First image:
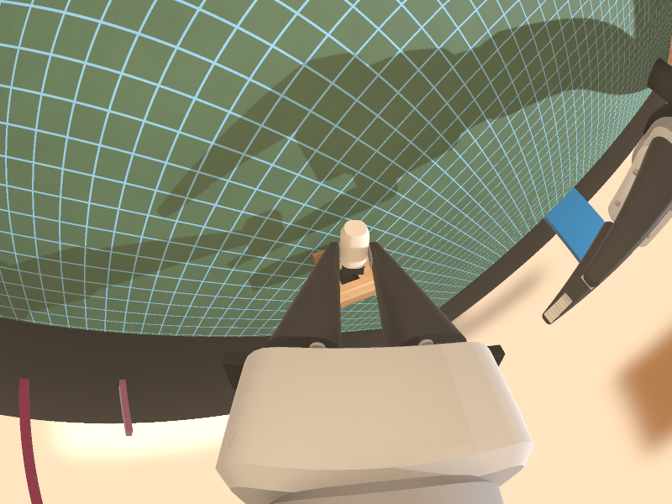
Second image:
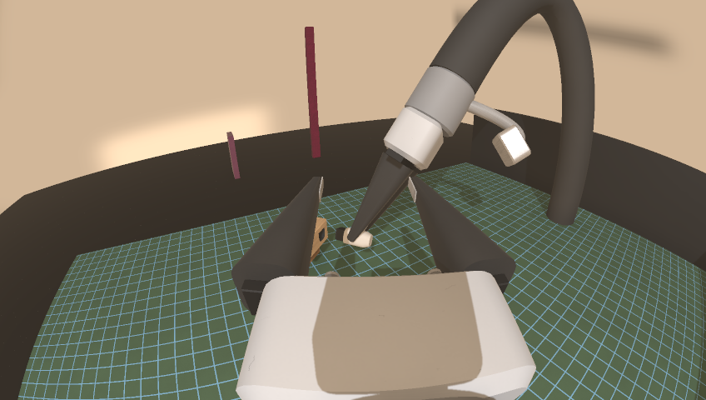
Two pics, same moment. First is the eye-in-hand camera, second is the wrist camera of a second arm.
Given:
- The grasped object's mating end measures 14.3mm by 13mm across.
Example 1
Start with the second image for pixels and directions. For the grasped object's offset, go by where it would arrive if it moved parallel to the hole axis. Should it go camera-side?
No.

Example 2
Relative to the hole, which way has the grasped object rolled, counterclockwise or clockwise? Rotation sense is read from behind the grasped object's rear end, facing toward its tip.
clockwise

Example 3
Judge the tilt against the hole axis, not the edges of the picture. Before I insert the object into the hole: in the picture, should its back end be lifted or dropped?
Lifted

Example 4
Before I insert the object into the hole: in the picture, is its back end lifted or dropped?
Dropped
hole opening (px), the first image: (347, 274)
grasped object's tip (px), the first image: (352, 267)
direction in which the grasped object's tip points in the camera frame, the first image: [0.00, 0.62, 0.79]
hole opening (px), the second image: (321, 235)
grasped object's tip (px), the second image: (337, 233)
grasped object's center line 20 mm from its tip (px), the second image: (354, 237)
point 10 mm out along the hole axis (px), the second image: (329, 236)
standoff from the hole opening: 20.6 mm
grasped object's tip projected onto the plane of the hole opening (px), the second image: (321, 230)
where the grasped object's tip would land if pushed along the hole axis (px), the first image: (350, 282)

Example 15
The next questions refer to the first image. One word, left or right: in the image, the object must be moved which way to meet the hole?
left

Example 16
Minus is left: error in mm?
3.2 mm
